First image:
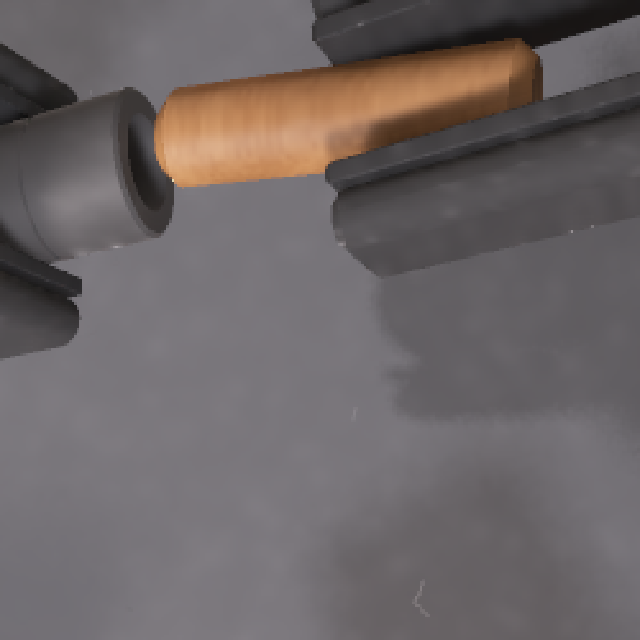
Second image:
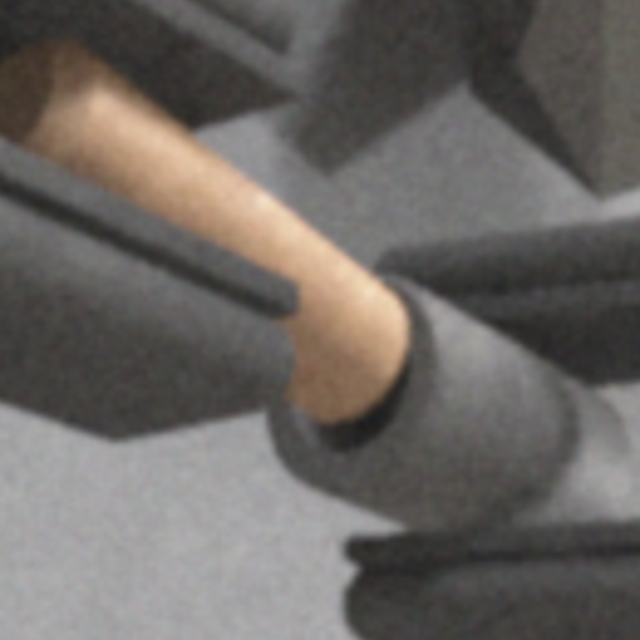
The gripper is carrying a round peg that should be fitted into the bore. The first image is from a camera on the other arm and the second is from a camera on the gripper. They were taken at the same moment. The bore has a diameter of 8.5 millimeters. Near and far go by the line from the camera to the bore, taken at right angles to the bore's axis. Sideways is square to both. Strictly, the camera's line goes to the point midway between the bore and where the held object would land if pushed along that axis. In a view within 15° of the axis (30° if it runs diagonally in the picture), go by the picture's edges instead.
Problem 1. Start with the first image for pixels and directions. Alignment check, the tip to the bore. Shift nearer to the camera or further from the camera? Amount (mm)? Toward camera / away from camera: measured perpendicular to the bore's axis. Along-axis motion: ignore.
further, 3 mm

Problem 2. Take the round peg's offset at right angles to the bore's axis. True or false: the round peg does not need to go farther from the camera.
False

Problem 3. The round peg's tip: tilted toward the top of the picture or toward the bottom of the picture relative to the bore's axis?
up

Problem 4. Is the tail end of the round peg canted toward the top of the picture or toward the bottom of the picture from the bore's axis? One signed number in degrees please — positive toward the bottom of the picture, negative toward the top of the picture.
7
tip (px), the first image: (165, 140)
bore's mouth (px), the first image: (147, 162)
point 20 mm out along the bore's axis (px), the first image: (368, 102)
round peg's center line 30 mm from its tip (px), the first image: (531, 94)
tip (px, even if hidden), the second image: (361, 364)
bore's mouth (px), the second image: (349, 382)
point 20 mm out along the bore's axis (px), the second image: (140, 276)
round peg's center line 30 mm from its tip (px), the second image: (17, 106)
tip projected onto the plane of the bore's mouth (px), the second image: (390, 379)
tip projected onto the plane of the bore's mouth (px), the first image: (133, 149)

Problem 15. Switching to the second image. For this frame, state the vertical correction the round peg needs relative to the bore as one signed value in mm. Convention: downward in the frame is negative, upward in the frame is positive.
-1 mm

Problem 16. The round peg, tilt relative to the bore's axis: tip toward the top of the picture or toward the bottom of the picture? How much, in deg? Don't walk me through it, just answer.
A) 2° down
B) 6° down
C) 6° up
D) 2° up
B
